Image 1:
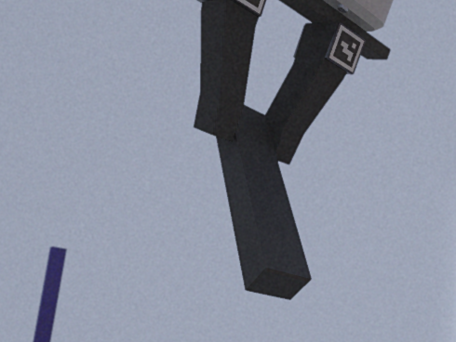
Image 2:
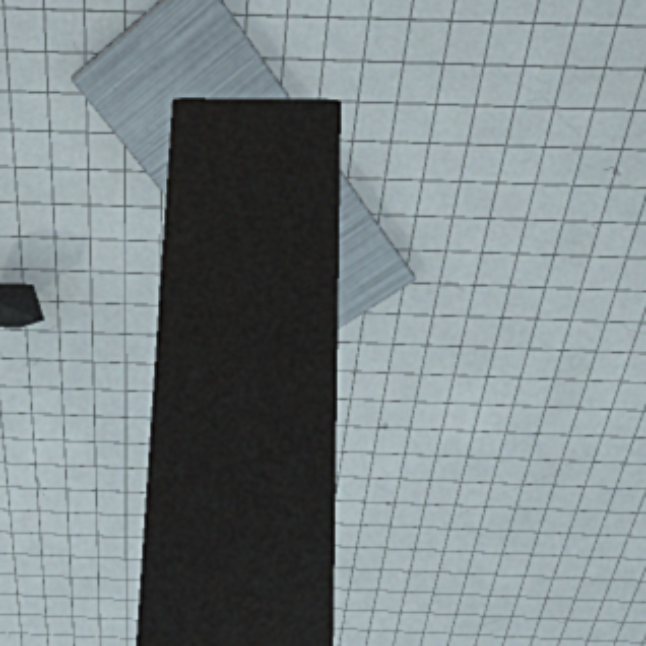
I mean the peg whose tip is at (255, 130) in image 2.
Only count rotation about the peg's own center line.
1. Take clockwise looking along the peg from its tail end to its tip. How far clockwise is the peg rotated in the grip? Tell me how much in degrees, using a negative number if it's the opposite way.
0
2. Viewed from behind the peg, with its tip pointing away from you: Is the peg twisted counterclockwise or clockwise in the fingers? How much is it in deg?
0°
